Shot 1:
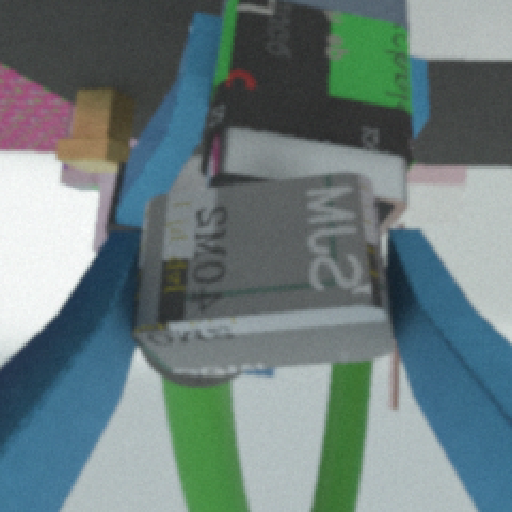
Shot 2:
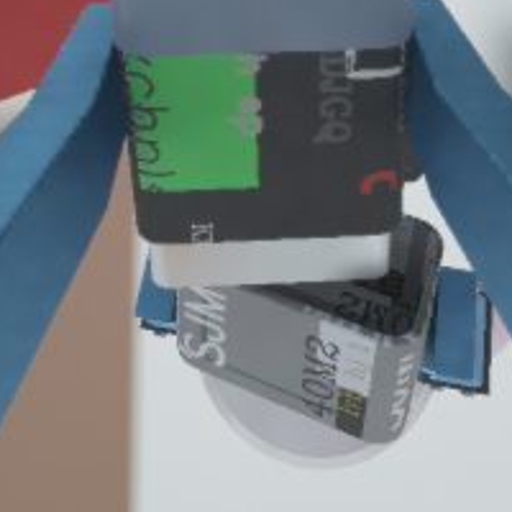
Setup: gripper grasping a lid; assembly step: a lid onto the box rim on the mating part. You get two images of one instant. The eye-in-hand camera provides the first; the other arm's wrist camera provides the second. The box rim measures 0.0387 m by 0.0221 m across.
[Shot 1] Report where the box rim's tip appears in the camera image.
(301, 211)
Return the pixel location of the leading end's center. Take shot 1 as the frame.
(266, 218)
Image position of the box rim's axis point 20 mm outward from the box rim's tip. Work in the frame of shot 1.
(296, 308)
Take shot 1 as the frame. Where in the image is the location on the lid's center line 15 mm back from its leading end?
(266, 289)
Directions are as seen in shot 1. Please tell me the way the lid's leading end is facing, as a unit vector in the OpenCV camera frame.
[-0.02, -0.82, 0.58]
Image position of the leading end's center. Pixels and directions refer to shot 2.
(311, 242)
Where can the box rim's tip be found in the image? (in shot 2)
(270, 231)
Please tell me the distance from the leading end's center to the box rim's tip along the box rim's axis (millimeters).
2.7 mm
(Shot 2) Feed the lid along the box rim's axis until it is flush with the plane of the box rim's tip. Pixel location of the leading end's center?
(311, 229)
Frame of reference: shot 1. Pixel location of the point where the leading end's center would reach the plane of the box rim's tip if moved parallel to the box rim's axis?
(267, 205)
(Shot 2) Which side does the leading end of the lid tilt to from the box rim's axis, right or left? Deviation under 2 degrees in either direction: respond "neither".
right
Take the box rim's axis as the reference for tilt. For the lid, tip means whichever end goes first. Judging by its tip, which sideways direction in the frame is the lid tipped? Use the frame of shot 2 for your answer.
Right
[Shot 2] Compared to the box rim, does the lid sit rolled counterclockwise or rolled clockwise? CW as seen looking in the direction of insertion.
counterclockwise
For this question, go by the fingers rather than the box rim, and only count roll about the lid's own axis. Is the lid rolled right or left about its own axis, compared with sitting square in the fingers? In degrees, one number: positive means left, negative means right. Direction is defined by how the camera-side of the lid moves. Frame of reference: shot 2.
+12
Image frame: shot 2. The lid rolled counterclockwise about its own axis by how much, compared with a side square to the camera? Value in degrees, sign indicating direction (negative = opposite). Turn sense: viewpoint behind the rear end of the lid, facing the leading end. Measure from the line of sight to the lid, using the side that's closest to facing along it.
+16
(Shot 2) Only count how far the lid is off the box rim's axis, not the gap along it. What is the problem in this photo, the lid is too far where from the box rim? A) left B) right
B
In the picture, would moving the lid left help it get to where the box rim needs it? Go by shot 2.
Yes
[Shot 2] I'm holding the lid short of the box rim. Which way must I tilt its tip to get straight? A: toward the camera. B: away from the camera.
B
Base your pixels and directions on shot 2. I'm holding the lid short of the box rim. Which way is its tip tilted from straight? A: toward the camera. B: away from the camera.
A
